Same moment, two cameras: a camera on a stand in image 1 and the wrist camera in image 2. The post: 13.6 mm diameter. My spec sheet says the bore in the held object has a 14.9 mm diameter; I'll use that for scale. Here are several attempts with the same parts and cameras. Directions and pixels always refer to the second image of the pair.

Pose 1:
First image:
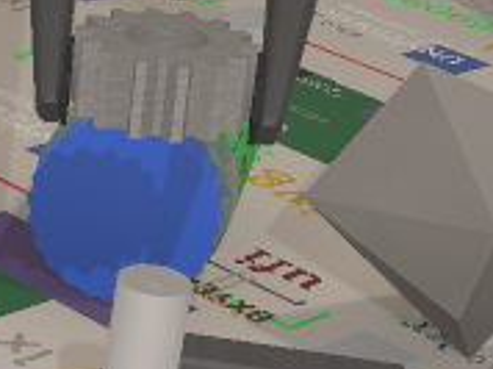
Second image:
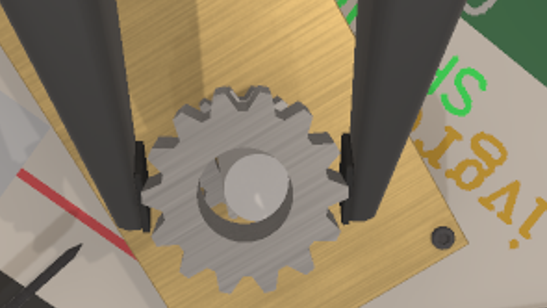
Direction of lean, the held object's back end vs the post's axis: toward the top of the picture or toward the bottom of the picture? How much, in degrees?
down, 1°
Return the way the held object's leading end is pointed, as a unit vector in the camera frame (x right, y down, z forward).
[-0.02, -0.22, 0.97]
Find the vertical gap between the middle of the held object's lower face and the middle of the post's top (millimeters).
29.7 mm

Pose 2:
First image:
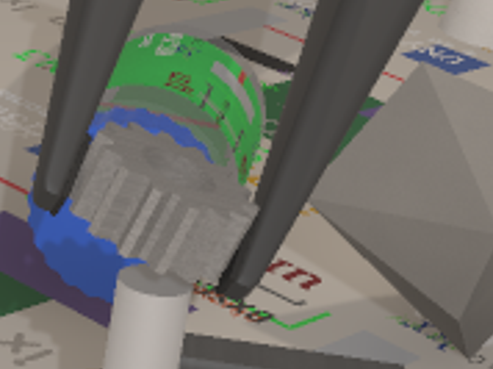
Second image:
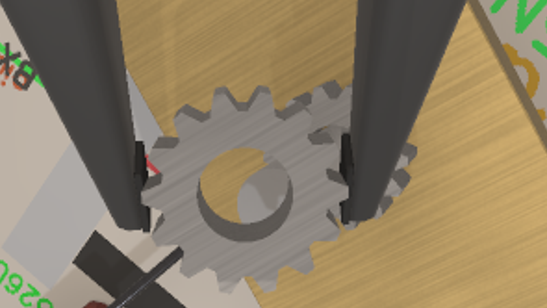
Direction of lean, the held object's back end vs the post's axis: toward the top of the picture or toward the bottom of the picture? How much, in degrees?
up, 2°
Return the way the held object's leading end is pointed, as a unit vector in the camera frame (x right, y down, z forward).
[-0.02, -0.22, 0.97]
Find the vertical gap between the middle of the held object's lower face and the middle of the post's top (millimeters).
6.5 mm

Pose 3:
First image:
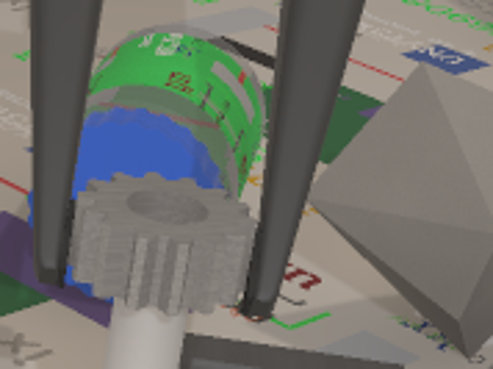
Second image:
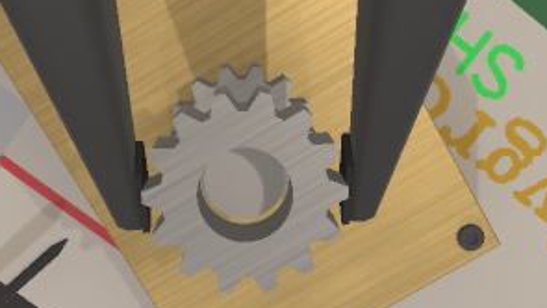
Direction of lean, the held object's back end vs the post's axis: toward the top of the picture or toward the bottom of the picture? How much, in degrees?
0°
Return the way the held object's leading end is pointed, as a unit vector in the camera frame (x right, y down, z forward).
[-0.02, -0.22, 0.97]
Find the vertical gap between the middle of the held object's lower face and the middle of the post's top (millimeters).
0.8 mm

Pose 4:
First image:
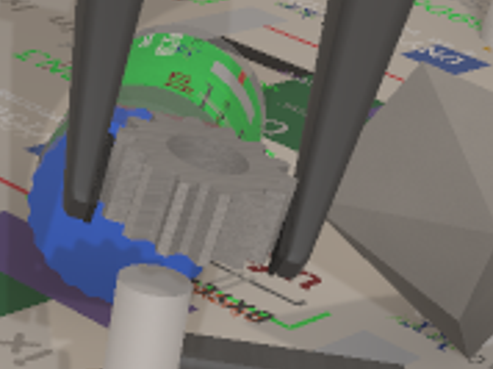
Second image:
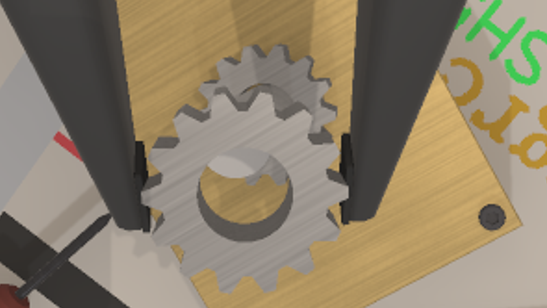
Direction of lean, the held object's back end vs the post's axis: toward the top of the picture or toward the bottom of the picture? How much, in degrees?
down, 1°
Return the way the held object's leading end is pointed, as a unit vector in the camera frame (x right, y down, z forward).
[-0.02, -0.22, 0.97]
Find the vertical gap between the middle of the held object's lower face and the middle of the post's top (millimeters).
13.8 mm
